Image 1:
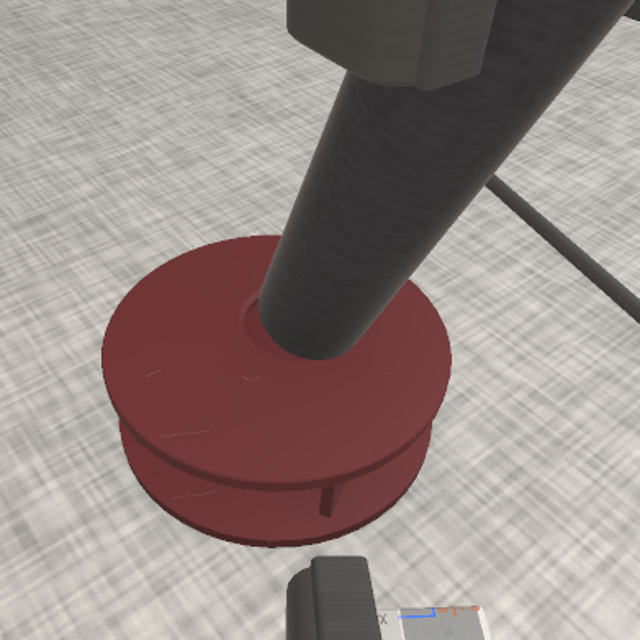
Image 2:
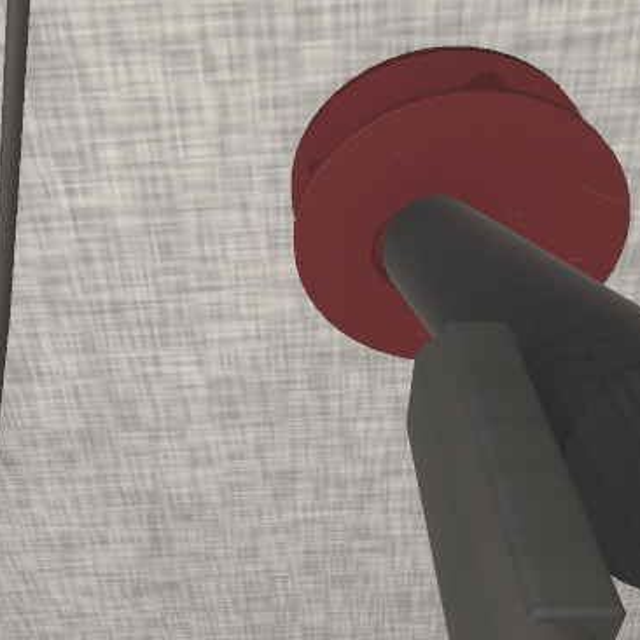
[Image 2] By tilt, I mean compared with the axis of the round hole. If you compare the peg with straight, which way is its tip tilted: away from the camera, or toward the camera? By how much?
Away from the camera, 22.3 degrees
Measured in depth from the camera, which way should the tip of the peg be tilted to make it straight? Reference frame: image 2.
Toward the camera
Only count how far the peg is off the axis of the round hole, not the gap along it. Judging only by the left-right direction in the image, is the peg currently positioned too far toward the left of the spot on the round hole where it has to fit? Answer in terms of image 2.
No
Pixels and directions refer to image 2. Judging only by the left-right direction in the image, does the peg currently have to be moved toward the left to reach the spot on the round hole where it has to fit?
Yes
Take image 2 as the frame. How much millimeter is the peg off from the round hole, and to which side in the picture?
2 mm to the right
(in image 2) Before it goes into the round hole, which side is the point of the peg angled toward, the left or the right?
It's angled toward the left.
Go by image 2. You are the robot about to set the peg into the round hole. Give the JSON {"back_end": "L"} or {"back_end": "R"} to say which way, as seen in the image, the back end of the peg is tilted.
{"back_end": "R"}
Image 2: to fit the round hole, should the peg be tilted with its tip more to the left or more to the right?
right
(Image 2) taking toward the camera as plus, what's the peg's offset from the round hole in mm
+6 mm
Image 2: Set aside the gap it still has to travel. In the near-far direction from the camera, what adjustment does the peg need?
Move it farther from the camera.
